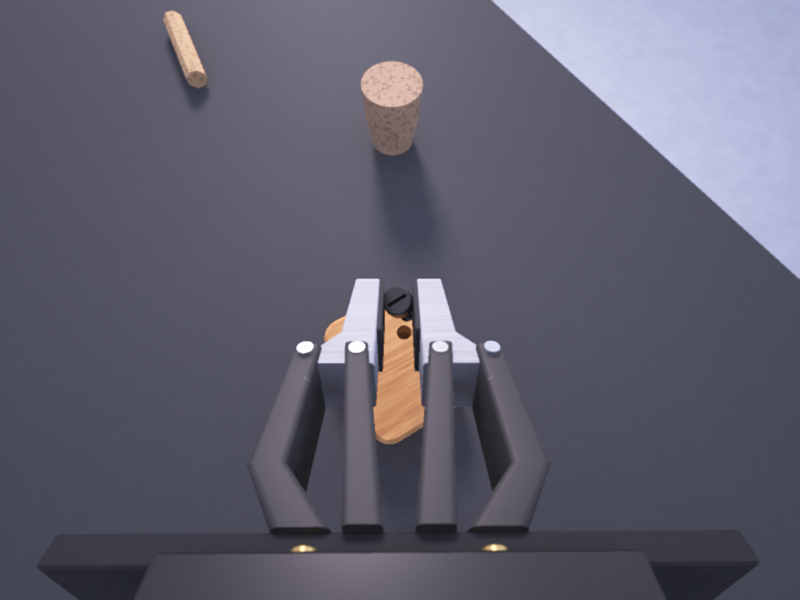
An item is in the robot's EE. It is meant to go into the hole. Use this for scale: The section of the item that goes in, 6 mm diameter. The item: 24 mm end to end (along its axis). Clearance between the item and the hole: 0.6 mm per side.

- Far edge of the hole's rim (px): [404, 325]

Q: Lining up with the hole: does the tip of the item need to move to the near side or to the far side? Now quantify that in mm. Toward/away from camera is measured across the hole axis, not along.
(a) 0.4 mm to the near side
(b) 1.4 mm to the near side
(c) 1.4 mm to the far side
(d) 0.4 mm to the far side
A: b

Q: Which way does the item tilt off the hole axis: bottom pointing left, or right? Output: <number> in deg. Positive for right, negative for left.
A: 10

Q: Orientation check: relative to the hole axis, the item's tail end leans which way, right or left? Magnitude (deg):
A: Left, 10 degrees
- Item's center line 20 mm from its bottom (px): [398, 303]
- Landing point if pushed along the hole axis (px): [405, 329]
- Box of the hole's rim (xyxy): [396, 325, 411, 339]

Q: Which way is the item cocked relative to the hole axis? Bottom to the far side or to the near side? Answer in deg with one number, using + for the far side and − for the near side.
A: 6

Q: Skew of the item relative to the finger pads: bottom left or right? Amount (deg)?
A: Right, 10 degrees
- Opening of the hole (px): [404, 332]
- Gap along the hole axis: 21.3 mm
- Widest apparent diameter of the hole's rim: 15 px
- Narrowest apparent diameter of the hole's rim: 14 px
